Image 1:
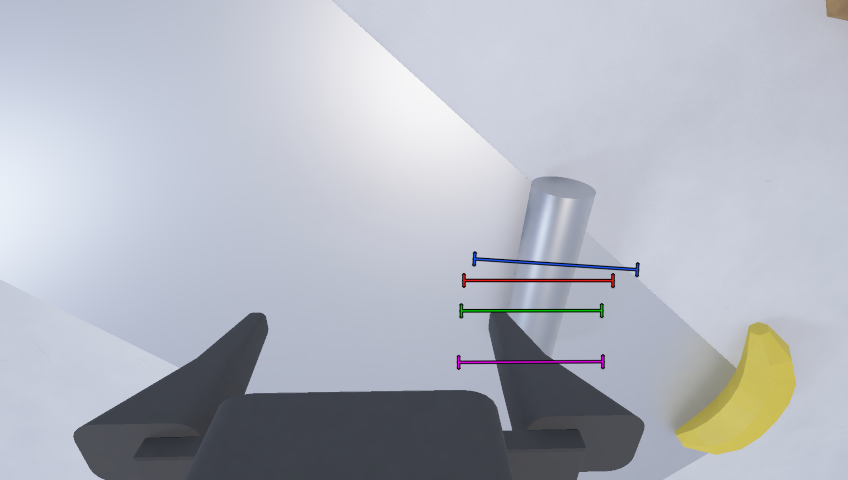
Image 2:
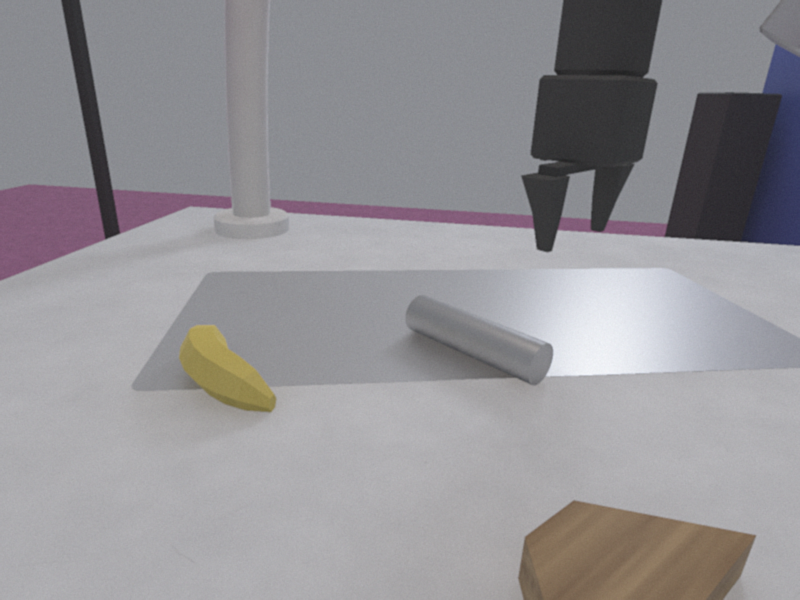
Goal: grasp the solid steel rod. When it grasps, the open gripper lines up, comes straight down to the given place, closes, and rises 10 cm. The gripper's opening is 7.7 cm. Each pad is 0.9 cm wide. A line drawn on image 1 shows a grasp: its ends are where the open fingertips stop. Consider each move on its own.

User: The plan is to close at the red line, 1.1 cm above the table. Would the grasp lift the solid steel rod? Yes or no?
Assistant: Yes

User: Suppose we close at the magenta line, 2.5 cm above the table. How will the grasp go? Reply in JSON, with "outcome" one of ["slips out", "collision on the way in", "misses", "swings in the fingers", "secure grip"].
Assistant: {"outcome": "slips out"}

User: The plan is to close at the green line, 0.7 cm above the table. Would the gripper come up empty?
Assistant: No
